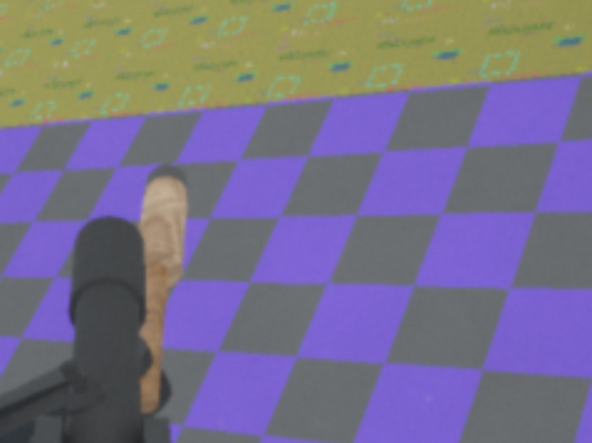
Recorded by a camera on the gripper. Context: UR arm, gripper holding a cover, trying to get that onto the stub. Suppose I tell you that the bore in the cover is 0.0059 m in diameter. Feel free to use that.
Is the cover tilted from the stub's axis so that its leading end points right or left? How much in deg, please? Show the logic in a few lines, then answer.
Leading end at x=109, y=247
50 mm back along its center line: x=105, y=395
If it were straight, that would be at x=81, y=396
The difference has a component of 23.1 px right
At about 6.62 px/mm, that's 23.1 / 6.62 = 3.5 mm
Its back end leans asin(3.5 / 50) = 4° that way, so its leading end points left
Final answer: Left, 4°
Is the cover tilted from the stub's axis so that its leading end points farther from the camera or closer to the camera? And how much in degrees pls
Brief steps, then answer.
If it were straight, the cover would be seen about 27° from end-on
It's seen about 26° from end-on
Its back end leans 27 - 26 = 1° closer to the camera, so its leading end points farther from the camera
Final answer: Farther, 1°
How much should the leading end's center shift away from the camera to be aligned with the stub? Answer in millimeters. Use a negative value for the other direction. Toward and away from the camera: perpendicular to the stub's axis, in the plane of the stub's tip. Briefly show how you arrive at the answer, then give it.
Leading end at x=109, y=247, stub at x=144, y=405
Gap along the axis ≈ 2.2 mm
Pushed straight on, it lands at x=110, y=242
Its miss has a component of 156.5 px closer to the camera
Scale that way ≈ 4.3 px/mm
Offset = 156.5 / 4.3 = 36.4 mm
Final answer: 36.4
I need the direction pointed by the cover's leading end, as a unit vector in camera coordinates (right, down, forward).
[0.01, -0.54, 0.84]
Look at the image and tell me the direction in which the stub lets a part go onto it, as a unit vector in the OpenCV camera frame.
[0.08, -0.55, 0.83]
